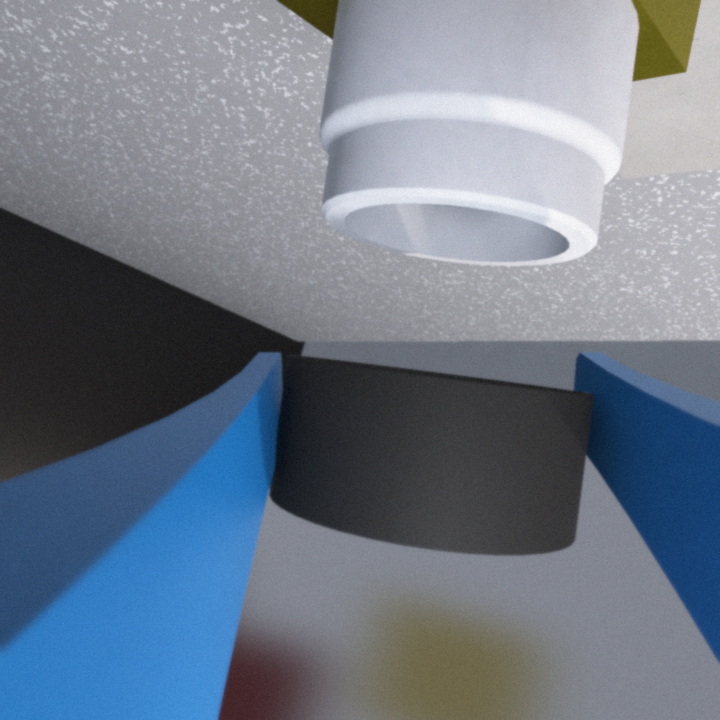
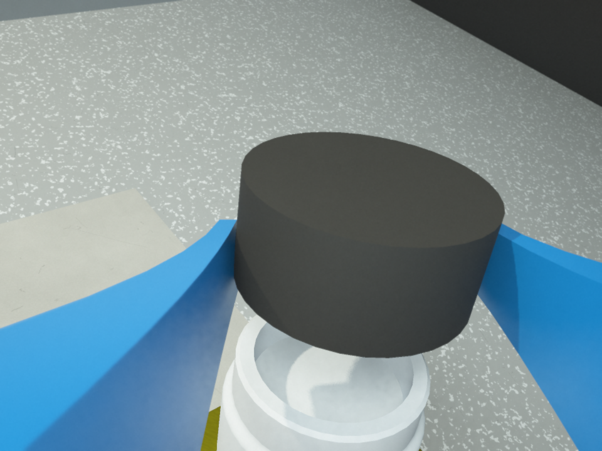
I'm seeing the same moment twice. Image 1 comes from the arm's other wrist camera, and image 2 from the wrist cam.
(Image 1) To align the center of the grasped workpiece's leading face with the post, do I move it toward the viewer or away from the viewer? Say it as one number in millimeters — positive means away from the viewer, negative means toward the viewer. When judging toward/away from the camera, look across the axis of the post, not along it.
-0.2
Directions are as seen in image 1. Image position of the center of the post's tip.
[454, 236]
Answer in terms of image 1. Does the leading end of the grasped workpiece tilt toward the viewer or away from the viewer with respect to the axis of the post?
toward
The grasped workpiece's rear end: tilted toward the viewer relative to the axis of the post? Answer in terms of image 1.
no
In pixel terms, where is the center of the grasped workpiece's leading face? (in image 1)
[436, 373]
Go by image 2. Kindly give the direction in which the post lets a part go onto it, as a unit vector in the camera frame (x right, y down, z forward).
[-0.14, 0.84, 0.52]
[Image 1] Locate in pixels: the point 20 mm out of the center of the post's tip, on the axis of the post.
[439, 342]
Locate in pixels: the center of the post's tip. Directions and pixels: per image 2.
[334, 356]
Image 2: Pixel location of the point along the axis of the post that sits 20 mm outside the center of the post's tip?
[348, 296]
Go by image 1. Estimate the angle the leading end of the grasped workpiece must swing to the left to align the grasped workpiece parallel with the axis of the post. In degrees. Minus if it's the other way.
-1
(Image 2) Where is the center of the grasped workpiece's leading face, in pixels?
[351, 276]
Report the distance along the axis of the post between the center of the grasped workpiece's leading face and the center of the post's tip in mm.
25.7 mm
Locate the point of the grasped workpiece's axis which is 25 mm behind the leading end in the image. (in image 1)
[419, 507]
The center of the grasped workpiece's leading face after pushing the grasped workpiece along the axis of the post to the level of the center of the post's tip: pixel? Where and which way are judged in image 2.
[333, 355]
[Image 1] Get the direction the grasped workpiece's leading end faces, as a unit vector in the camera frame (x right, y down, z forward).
[0.13, -0.99, 0.00]
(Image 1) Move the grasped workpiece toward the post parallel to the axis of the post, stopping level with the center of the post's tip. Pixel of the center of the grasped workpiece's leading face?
[455, 236]
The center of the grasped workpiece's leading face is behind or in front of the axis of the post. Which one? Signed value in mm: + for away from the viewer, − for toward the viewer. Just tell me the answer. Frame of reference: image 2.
0.2
